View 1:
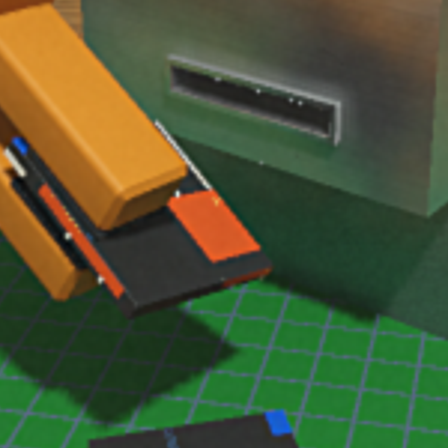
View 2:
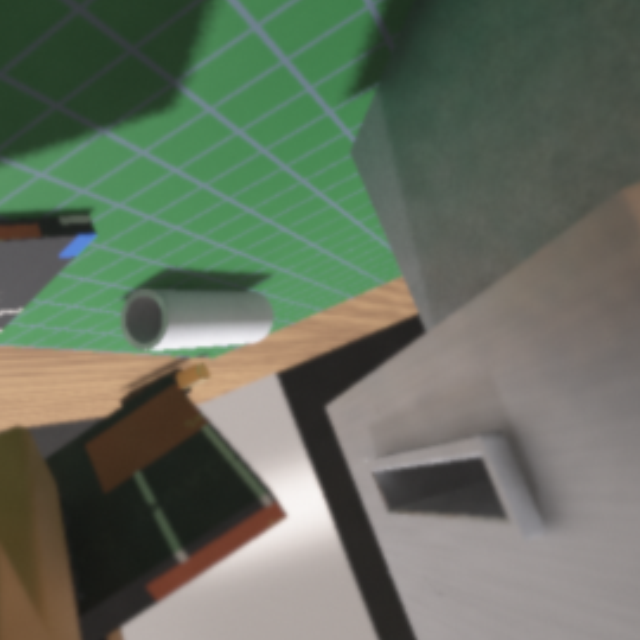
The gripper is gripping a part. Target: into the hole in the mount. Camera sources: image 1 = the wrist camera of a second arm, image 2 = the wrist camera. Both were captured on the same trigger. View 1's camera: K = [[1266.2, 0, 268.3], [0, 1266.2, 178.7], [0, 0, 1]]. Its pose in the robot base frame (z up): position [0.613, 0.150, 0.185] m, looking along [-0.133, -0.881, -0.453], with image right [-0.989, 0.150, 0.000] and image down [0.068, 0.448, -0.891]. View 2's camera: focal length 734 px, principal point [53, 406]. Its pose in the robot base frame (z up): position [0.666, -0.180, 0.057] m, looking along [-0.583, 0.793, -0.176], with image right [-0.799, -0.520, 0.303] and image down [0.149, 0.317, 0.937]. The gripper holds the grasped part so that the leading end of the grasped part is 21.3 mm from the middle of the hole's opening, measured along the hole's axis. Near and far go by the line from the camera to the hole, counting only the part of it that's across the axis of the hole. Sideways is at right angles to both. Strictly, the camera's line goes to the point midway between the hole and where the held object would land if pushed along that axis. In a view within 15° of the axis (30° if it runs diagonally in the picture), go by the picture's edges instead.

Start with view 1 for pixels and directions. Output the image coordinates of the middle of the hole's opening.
[246, 100]

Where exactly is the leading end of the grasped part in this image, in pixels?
[210, 197]

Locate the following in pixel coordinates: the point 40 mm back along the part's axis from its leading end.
[92, 222]

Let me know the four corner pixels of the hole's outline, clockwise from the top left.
[170, 65], [328, 111], [328, 136], [171, 89]

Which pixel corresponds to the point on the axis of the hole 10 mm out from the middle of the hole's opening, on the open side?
[220, 113]

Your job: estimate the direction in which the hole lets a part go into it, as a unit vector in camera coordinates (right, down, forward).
[0.59, -0.37, 0.72]

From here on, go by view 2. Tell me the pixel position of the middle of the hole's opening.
[422, 490]

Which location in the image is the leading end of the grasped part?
[216, 431]

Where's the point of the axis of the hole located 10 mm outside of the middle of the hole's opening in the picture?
[344, 514]

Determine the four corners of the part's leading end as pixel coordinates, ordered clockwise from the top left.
[167, 373], [272, 490], [289, 516], [180, 392]

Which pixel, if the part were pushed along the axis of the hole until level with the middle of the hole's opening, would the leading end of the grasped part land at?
[366, 380]

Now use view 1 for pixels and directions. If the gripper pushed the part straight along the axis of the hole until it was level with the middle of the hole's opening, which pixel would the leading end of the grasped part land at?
[265, 165]

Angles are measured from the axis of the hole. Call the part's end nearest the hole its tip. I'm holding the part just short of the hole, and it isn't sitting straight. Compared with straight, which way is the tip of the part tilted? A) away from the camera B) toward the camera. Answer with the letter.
A

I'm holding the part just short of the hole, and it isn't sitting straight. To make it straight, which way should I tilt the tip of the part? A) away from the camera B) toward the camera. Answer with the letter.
B

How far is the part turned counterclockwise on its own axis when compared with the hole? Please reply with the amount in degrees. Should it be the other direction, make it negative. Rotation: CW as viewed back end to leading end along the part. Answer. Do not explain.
-31.9

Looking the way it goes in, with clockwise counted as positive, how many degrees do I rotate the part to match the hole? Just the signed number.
-31.9

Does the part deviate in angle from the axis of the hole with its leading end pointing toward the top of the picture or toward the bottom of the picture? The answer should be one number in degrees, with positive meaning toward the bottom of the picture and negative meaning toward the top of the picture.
12.1

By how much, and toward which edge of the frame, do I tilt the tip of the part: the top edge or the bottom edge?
12.1° toward the top edge

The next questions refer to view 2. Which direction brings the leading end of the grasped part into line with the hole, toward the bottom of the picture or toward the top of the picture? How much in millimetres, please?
Down, 15.8 mm

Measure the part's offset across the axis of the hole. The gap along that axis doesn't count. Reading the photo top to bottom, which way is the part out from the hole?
Toward the top
